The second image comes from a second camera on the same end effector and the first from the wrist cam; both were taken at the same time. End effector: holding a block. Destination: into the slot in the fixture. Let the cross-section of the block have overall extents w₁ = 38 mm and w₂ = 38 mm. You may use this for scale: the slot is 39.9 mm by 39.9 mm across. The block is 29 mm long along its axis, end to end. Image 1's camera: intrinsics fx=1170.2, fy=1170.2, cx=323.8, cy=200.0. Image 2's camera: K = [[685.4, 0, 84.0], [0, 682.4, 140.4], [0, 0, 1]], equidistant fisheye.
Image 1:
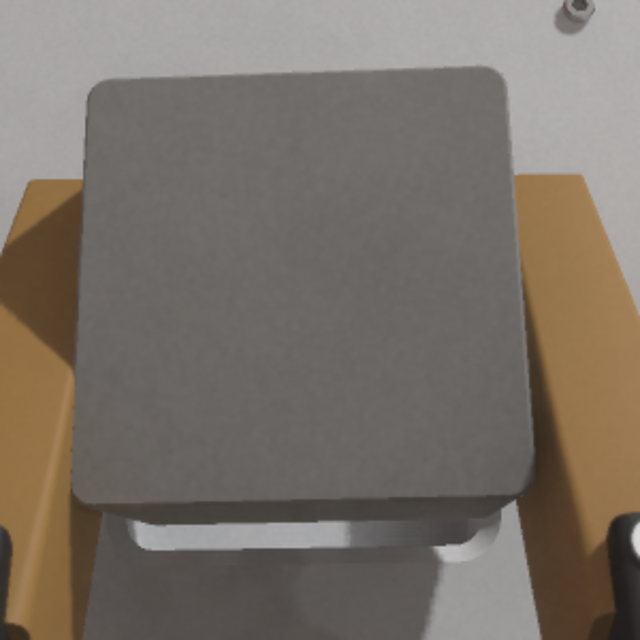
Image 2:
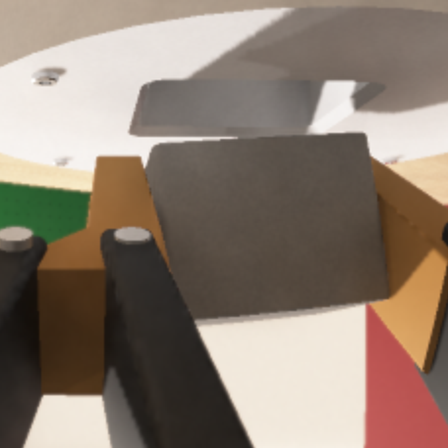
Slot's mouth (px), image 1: (302, 369)
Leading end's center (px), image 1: (315, 341)
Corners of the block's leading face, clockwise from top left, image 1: (146, 181), (479, 171), (502, 518), (135, 526)
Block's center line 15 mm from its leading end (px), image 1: (306, 310)
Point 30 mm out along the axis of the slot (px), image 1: (300, 281)
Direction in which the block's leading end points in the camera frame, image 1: [0.04, 0.31, 0.95]
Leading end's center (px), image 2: (241, 167)
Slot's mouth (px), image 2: (246, 113)
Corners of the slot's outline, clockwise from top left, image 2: (154, 82), (380, 85), (310, 135), (136, 135)
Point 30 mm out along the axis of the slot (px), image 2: (252, 268)
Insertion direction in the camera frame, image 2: [0.00, -0.98, 0.21]
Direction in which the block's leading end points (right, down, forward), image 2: [-0.05, -0.95, 0.30]
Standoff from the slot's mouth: 11 mm
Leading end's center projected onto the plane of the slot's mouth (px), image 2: (239, 113)
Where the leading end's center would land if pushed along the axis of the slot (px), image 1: (314, 368)

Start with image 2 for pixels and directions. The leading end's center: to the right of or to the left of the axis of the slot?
Left

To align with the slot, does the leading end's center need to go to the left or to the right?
Right

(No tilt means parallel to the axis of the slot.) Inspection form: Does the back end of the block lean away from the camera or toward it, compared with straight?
The back end leans 5° toward the camera.

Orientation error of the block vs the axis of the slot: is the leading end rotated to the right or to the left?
Left

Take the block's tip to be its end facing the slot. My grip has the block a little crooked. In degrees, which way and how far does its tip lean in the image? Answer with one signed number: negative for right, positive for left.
4°

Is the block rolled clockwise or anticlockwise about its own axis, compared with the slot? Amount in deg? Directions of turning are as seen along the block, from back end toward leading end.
0°
